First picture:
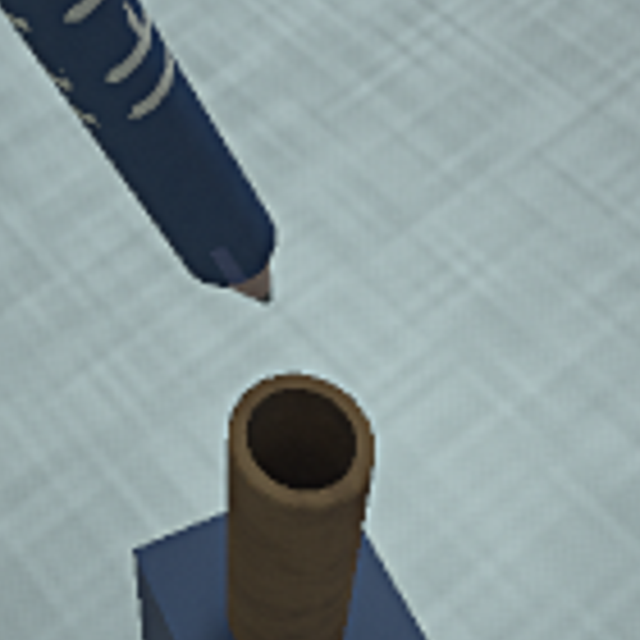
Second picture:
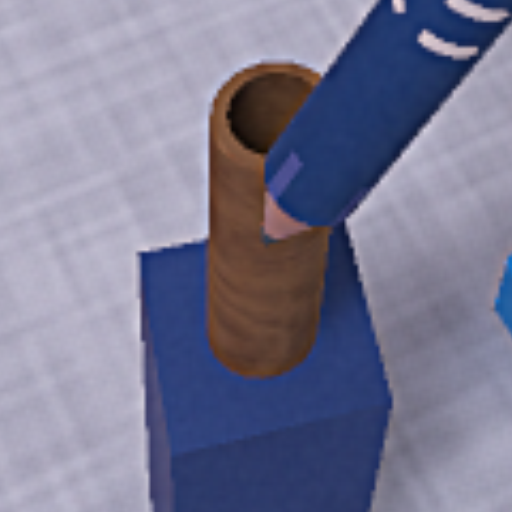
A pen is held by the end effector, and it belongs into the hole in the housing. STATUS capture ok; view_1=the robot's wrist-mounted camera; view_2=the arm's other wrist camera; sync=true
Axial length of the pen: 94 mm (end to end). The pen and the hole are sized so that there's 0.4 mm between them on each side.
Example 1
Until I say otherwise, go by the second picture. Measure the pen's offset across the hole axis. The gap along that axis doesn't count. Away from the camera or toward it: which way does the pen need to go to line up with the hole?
away

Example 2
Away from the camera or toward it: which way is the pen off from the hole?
toward

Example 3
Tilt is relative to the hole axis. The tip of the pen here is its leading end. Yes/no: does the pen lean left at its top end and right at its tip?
no
